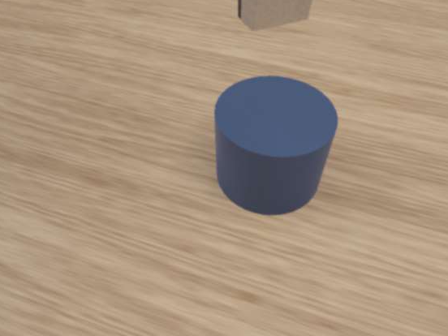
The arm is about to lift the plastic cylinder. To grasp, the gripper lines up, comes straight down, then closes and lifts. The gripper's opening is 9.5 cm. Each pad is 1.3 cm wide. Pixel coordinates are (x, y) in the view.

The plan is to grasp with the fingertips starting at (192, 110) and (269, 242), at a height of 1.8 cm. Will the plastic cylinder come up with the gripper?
No.
